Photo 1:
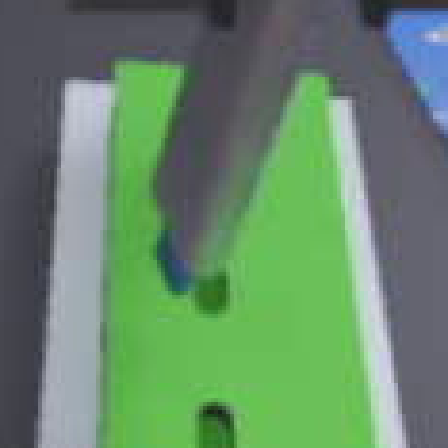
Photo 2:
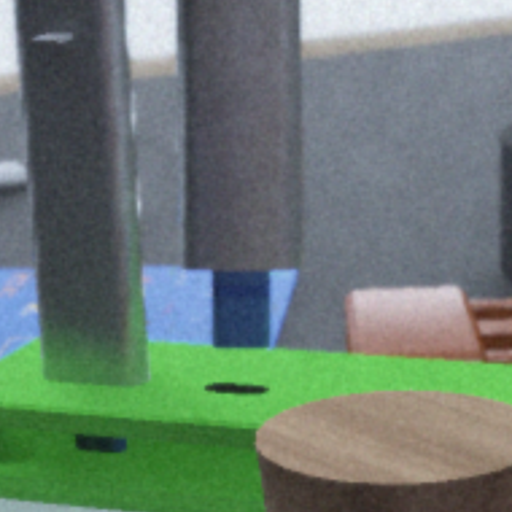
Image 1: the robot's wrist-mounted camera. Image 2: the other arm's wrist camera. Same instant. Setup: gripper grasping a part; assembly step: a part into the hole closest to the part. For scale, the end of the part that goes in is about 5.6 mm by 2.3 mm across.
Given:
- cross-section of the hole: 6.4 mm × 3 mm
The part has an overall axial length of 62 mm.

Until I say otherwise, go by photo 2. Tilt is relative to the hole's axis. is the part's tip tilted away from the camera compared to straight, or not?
no

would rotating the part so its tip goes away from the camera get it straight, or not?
yes

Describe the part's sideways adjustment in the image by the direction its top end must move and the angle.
Left, 2°

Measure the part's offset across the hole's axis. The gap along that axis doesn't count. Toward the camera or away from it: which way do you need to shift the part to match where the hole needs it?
Away

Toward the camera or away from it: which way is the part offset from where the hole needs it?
Toward

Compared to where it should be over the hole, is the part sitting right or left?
right

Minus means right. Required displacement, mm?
0.7 mm
